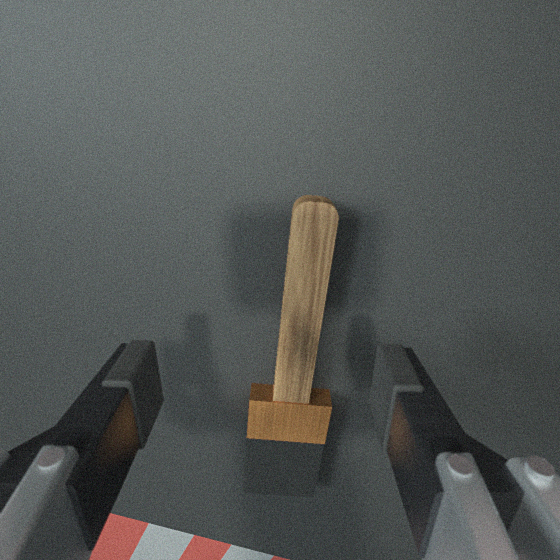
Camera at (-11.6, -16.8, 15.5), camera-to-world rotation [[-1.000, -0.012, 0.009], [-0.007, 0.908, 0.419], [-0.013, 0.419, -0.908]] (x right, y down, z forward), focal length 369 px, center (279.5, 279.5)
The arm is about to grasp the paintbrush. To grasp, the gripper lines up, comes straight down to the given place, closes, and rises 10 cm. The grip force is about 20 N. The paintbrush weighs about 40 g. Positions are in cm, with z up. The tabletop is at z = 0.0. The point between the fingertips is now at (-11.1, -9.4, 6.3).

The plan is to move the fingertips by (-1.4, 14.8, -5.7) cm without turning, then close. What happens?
The fingers miss it, and close on air.

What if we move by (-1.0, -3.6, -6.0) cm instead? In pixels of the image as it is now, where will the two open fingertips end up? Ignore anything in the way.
(217, 209) and (375, 211)

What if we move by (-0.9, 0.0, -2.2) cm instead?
(203, 333) and (385, 336)
